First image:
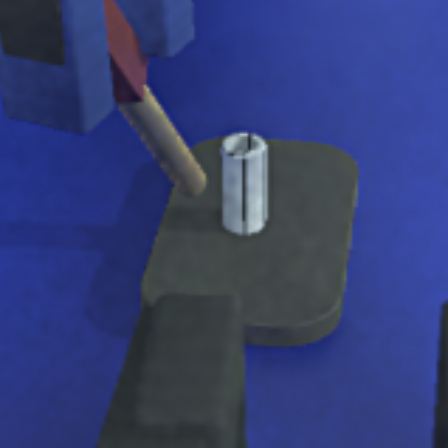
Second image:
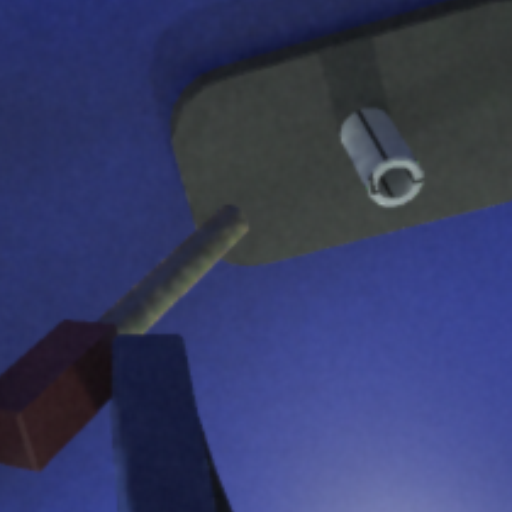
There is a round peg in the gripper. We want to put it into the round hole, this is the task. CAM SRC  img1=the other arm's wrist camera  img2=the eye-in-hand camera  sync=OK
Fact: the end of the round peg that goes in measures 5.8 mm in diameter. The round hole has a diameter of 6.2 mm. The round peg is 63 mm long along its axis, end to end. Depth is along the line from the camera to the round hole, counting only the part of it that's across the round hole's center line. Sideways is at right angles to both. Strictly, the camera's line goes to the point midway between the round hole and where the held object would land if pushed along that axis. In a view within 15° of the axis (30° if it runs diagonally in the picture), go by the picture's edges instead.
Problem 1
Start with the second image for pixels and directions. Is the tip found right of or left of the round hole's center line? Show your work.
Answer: Tip at (234,219), round hole at (395,183)
Gap along the axis ≈ 7.1 mm
Pushed straight in, it lands at (228,197)
Its miss has a component of 159.8 px left
Scale that way ≈ 6.22 px/mm
Offset = 159.8 / 6.22 = 25.7 mm
Answer: Left
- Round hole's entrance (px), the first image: (243,144)
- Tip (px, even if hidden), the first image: (192,184)
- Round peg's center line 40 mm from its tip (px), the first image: (123,83)
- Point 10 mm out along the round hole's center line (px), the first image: (243,102)
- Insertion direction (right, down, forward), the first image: [-0.03, 0.82, 0.57]
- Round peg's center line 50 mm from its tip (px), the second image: (60,384)
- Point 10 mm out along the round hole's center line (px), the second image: (413,213)
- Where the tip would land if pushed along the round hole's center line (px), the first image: (193,215)

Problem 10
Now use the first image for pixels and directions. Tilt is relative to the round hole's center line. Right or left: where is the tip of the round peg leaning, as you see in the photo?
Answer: right

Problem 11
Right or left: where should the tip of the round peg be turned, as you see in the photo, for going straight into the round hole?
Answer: left
